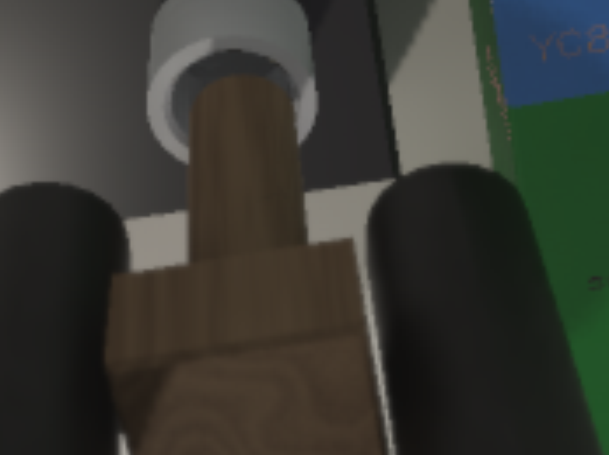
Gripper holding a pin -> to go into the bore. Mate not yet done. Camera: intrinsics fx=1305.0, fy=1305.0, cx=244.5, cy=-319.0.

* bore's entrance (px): (232, 106)
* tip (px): (242, 120)
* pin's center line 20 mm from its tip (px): (249, 283)
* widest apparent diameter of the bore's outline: 123 px
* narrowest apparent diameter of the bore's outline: 99 px
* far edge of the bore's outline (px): (234, 155)
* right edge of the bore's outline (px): (293, 103)
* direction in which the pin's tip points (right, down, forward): [-0.03, -0.31, 0.95]
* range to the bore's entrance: 12.8 cm
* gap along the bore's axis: 2.0 mm
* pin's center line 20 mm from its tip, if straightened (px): (249, 295)
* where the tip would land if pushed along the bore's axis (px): (241, 105)
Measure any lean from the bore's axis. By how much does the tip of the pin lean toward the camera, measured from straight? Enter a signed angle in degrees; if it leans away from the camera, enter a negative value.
-3.5°
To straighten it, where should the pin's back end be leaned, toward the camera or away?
It should be leaned away from the camera.
